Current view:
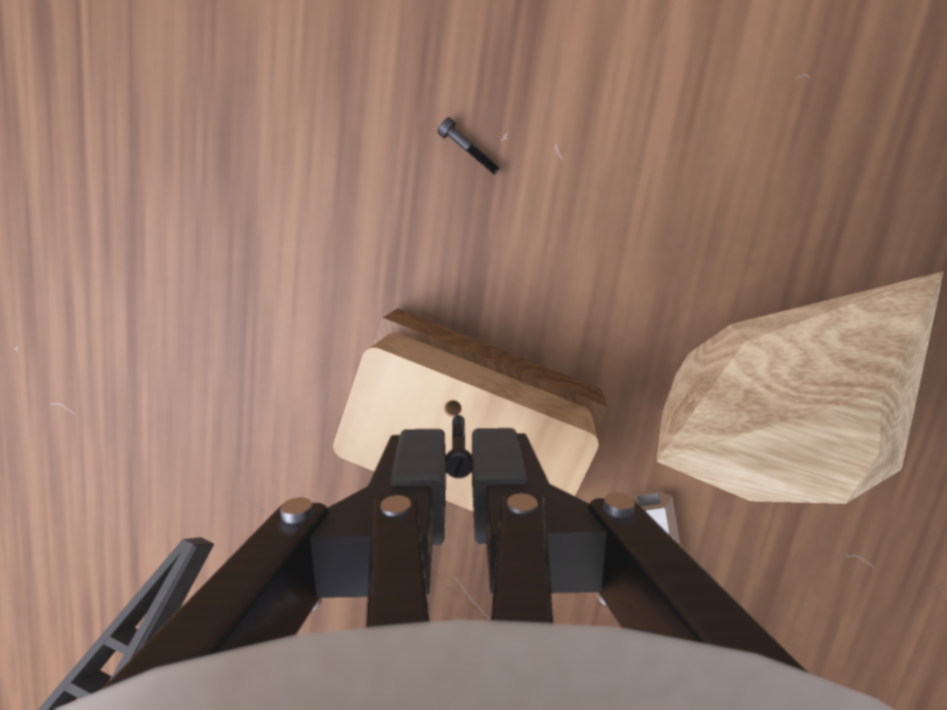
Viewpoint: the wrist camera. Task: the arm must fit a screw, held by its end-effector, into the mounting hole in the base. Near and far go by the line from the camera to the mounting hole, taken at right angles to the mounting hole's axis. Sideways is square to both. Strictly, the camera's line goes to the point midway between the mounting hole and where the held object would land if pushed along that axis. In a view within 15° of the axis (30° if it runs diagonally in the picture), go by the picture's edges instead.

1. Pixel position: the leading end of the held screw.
[458, 420]
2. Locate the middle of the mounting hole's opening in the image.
[453, 408]
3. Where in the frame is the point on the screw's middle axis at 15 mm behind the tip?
[458, 452]
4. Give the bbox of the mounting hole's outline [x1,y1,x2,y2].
[445, 400, 461, 416]
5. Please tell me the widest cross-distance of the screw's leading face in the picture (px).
13 px
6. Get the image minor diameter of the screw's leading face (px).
12 px
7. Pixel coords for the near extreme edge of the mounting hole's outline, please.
[456, 401]
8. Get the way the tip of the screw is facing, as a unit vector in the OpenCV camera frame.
[-0.03, -0.33, 0.94]
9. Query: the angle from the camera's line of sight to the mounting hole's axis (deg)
21°
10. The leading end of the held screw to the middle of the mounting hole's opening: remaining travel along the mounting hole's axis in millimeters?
16.7 mm
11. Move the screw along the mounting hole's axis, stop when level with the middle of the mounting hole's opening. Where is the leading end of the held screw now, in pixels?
[468, 397]
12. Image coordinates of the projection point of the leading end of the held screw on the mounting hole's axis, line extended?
[442, 432]
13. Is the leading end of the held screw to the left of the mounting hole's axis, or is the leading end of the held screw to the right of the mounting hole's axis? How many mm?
Right, 2.3 mm
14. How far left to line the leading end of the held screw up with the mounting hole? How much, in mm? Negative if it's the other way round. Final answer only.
2.3
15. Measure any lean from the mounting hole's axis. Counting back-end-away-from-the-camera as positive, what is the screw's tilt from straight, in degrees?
2 degrees
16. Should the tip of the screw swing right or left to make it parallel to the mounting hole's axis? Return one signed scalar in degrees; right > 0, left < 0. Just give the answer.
10
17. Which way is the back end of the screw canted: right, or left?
It's canted right.
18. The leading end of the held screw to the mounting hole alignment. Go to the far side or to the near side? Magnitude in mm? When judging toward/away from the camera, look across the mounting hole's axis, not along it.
Far side, 4.3 mm
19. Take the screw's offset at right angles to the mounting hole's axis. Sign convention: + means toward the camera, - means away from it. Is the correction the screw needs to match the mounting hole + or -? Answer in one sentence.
The correction is -.
